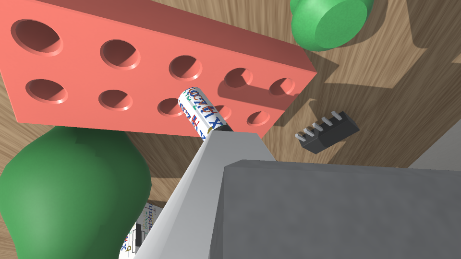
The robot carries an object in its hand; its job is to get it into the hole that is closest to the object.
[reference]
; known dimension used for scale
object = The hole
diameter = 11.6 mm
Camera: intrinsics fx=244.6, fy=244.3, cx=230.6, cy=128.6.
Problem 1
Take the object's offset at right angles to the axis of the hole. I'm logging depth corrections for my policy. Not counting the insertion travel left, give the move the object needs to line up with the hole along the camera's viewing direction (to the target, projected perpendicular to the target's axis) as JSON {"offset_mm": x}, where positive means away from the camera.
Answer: {"offset_mm": -4.4}

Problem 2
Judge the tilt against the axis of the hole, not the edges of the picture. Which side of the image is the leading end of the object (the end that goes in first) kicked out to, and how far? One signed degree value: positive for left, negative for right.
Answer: 22°
